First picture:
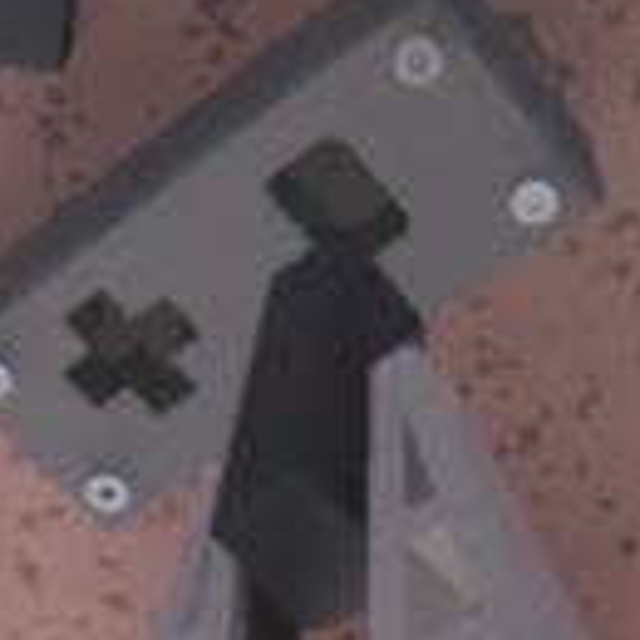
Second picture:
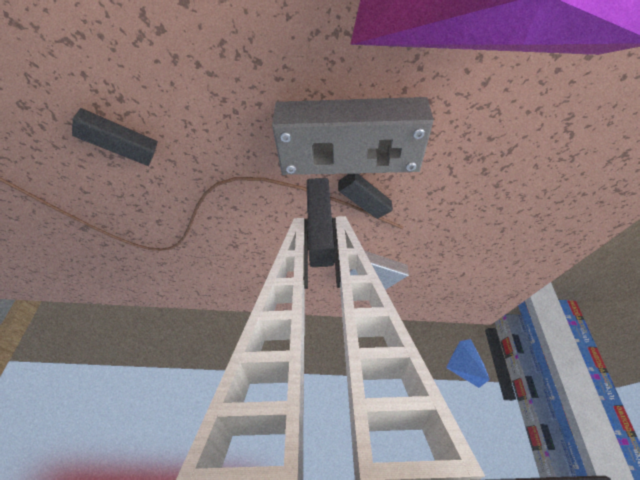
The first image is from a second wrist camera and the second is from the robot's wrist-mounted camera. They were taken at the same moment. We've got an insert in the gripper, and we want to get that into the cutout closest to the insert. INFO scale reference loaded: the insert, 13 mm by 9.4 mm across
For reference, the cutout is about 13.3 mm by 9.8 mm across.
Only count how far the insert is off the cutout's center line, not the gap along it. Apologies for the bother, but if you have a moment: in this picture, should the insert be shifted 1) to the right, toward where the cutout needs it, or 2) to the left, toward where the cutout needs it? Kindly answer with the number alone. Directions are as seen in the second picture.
1
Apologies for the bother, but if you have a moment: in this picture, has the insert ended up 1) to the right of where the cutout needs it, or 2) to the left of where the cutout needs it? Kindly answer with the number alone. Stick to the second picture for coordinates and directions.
2
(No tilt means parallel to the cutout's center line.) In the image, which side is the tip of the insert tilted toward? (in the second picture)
Left
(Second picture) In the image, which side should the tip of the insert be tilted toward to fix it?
Right
